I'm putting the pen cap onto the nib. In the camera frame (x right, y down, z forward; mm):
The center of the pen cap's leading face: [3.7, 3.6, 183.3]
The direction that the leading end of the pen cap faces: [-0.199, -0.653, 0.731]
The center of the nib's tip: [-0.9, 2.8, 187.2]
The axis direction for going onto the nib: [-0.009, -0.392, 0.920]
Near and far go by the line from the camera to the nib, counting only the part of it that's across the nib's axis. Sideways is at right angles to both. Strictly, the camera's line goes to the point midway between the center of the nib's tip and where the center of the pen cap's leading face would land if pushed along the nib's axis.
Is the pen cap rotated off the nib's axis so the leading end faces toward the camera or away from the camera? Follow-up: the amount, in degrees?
Toward, 19°
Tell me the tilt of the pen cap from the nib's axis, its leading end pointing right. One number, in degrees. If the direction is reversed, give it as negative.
-10
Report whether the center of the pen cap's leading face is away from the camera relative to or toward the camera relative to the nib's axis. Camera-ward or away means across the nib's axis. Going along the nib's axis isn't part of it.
Toward
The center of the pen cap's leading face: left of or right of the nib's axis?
Right
